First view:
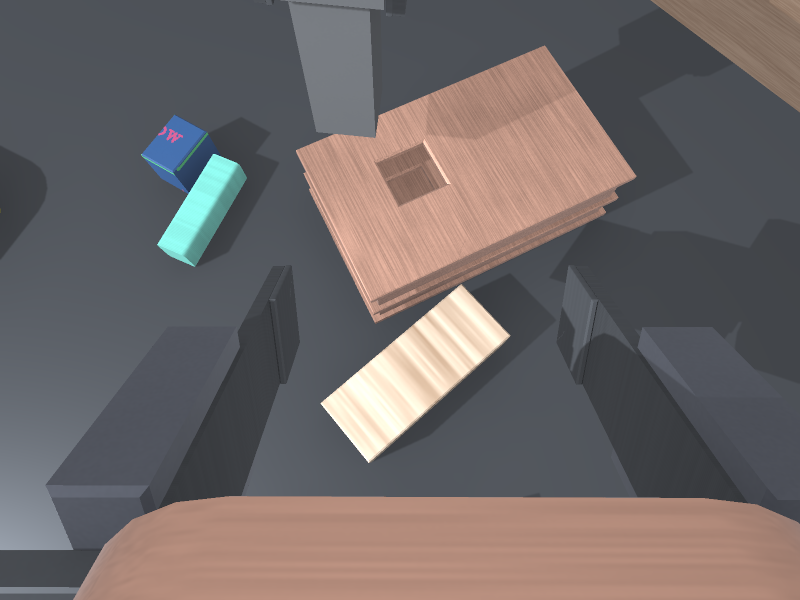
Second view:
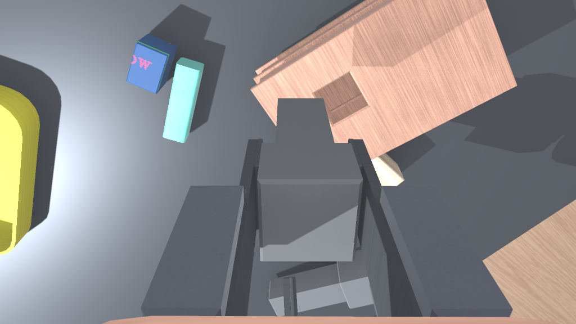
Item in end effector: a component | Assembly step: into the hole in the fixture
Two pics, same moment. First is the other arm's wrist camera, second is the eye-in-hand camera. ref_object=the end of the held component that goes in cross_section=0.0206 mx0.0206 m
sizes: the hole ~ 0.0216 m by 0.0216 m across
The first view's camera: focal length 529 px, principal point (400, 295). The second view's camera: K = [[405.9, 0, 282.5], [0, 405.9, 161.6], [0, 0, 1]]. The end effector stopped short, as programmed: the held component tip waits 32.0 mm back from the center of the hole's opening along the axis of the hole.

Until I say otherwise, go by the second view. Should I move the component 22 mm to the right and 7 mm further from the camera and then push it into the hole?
No. Roll the component 32° anticlockwise, as seen from its rear end. Then make that move, and guide it straight in.
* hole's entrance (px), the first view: (411, 172)
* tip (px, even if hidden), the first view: (350, 112)
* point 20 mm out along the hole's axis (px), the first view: (412, 144)
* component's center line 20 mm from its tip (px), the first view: (345, 71)
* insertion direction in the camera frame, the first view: [0.00, 0.29, 0.96]
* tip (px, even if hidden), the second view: (300, 118)
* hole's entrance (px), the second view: (341, 99)
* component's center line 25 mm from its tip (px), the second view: (302, 140)
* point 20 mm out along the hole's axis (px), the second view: (345, 114)
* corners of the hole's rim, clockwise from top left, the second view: (313, 93), (349, 72), (368, 105), (333, 125)
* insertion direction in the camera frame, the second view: [0.02, -0.49, 0.87]
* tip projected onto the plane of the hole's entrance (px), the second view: (299, 94)
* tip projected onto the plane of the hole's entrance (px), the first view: (357, 160)
